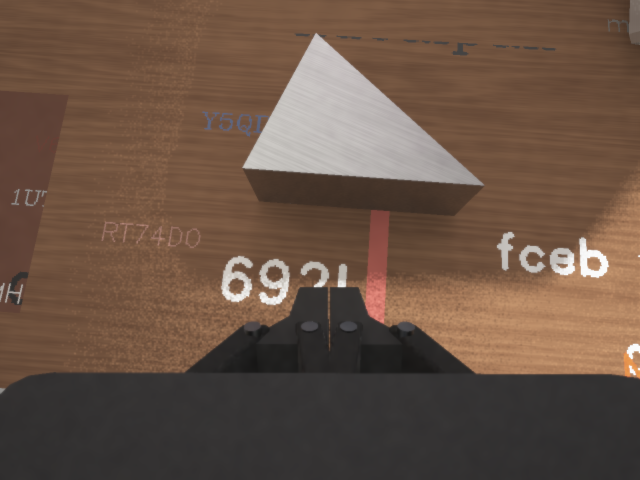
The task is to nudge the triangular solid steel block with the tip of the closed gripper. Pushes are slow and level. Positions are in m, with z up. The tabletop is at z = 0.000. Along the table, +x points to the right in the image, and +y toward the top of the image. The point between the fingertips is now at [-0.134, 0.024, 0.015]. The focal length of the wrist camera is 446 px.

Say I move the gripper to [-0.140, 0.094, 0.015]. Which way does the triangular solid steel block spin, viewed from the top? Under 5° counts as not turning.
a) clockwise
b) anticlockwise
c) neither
a

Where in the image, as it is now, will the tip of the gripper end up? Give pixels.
[311, 108]

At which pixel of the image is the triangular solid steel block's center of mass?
[344, 148]
